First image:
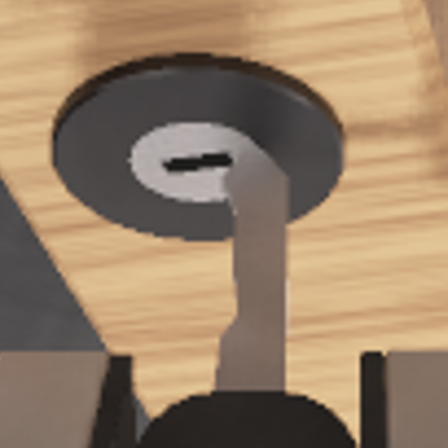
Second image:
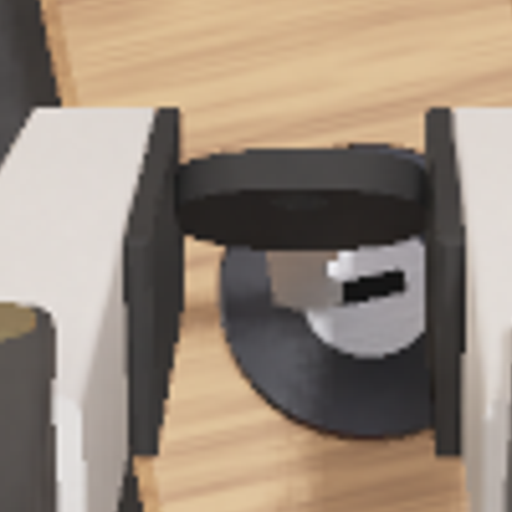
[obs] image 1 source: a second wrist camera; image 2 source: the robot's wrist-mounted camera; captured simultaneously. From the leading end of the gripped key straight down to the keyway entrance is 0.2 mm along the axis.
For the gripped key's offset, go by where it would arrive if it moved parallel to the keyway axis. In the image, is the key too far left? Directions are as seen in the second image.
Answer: Yes
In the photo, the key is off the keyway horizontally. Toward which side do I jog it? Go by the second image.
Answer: The right side
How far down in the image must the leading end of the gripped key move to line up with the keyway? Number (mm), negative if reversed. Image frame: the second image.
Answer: -1.0
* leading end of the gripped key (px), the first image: (253, 156)
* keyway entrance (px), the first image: (197, 162)
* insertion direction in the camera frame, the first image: [0.01, -0.82, 0.57]
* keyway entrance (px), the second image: (369, 288)
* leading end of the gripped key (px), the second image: (310, 299)
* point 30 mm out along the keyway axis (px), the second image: (371, 203)
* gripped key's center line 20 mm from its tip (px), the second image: (306, 246)
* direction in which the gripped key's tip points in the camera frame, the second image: [0.00, 0.25, 0.97]
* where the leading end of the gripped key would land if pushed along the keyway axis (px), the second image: (311, 299)
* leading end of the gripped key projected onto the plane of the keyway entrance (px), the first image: (253, 155)
